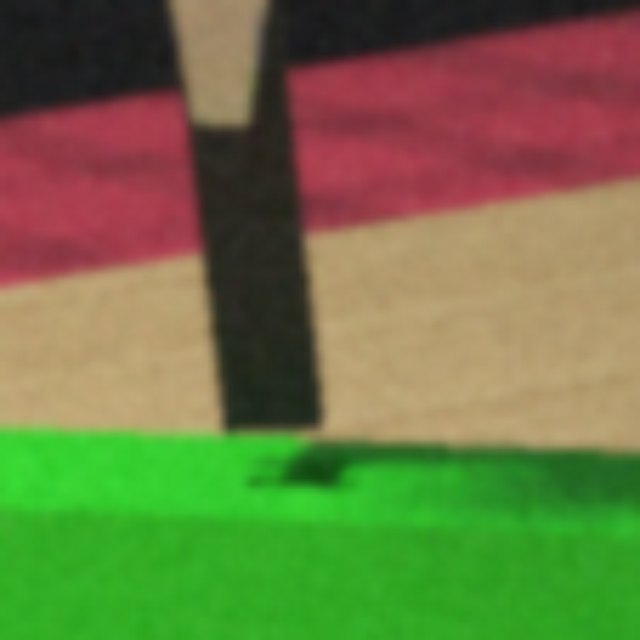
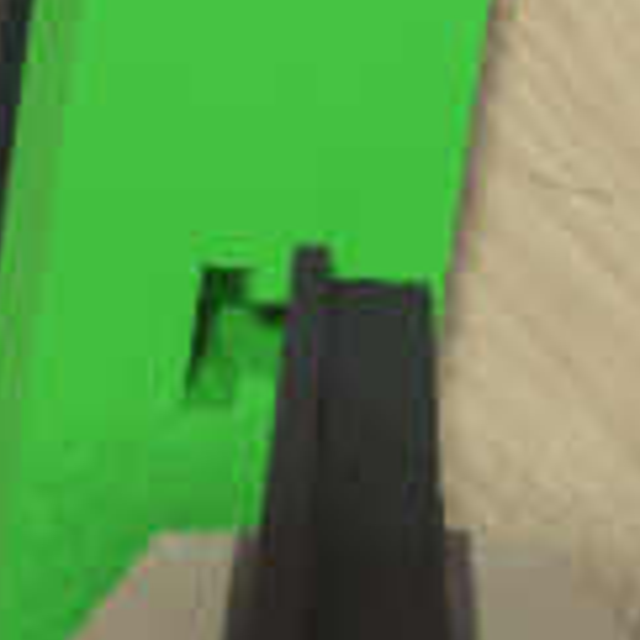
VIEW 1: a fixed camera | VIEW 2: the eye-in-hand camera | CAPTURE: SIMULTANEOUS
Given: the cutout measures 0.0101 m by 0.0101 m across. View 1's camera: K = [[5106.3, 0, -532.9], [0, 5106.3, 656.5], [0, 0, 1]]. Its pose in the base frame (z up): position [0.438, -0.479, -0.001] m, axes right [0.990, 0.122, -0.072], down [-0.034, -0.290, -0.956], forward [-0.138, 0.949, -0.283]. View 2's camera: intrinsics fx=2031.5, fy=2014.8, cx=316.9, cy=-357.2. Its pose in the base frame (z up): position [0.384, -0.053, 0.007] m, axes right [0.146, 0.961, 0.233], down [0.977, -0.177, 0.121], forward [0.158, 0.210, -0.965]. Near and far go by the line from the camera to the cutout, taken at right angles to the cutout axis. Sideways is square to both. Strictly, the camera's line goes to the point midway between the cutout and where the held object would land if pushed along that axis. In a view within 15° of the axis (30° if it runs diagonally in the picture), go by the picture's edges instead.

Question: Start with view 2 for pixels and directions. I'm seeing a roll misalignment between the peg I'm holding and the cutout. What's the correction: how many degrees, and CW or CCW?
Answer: 9° CW

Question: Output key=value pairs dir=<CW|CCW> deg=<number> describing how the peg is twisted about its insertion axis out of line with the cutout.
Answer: dir=CCW deg=9

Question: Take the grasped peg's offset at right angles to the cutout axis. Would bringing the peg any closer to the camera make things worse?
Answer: Yes

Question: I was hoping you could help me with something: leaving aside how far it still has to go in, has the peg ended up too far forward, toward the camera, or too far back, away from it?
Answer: forward

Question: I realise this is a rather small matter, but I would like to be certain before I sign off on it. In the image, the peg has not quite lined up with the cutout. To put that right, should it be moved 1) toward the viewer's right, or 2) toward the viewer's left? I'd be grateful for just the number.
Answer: 2

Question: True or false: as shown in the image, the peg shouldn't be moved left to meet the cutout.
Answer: False

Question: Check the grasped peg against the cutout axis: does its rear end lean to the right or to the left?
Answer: left

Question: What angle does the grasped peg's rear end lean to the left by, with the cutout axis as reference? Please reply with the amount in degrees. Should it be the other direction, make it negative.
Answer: +13

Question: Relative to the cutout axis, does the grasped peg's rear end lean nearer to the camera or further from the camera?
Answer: nearer

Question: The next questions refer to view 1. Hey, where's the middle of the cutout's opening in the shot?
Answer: (313, 473)

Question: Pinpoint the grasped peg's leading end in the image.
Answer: (278, 409)

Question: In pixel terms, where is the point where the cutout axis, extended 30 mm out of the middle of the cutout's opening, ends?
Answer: (305, 139)

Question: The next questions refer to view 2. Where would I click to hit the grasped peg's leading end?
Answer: (363, 307)

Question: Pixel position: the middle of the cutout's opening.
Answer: (265, 340)

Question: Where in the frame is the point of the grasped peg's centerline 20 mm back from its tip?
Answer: (358, 456)

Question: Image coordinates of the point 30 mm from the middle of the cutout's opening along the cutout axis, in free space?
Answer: (384, 599)

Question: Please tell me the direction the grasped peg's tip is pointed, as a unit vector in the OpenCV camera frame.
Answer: [0.04, -0.09, 1.00]

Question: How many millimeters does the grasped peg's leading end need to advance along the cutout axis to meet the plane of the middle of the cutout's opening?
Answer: 4.4 mm

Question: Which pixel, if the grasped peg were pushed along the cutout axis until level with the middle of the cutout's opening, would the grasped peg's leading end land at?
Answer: (346, 279)

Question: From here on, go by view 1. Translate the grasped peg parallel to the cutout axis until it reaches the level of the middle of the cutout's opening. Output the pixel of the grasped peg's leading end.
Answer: (279, 457)

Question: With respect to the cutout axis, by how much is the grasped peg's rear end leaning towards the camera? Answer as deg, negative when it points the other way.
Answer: +15

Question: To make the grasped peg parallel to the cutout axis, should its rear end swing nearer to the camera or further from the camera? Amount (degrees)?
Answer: 15° further
